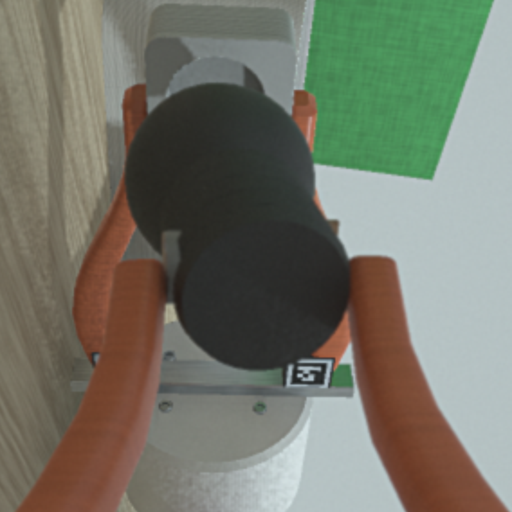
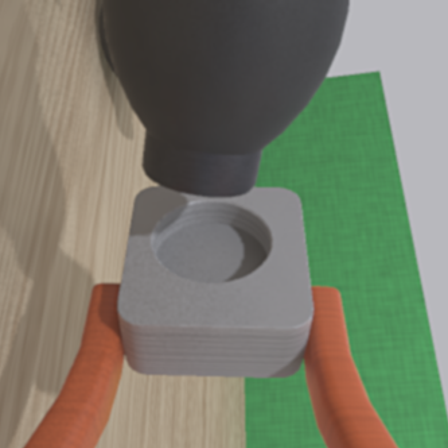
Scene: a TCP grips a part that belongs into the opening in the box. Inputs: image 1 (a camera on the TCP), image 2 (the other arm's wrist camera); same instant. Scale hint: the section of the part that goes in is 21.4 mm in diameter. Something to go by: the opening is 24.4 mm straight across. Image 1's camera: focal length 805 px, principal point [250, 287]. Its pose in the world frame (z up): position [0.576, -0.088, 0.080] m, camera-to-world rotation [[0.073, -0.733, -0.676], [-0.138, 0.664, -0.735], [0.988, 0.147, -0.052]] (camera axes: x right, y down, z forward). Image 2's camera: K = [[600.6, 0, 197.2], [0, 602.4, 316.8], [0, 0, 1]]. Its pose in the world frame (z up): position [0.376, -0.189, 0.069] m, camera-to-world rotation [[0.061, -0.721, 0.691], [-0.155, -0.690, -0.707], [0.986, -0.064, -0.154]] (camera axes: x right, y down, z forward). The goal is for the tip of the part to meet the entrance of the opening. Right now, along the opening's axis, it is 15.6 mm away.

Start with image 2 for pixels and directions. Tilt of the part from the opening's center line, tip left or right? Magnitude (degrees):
9° left
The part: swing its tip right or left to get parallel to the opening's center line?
right
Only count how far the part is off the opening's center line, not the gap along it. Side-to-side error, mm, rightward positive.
-2.6 mm
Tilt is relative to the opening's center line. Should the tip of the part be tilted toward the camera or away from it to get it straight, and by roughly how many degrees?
Away from the camera, 19°
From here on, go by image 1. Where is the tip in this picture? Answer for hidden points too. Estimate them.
[203, 139]
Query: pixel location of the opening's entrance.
[216, 101]
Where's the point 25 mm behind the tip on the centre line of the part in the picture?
[217, 174]
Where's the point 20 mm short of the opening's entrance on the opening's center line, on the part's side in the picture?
[214, 149]
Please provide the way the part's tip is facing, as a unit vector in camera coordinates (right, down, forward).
[-0.17, -0.46, 0.87]
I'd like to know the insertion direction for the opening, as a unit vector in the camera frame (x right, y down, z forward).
[-0.01, -0.73, 0.69]
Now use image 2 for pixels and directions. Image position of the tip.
[198, 177]
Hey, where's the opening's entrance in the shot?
[211, 238]
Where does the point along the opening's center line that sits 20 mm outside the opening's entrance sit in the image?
[212, 156]
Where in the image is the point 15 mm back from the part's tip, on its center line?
[211, 93]
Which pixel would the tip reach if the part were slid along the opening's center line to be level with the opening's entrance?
[198, 239]
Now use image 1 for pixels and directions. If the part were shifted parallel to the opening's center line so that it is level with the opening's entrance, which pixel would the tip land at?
[205, 102]
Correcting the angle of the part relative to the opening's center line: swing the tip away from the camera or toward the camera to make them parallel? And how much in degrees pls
20° toward
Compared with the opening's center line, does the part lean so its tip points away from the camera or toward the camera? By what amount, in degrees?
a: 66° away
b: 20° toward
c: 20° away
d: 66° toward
c
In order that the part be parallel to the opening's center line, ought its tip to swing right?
yes
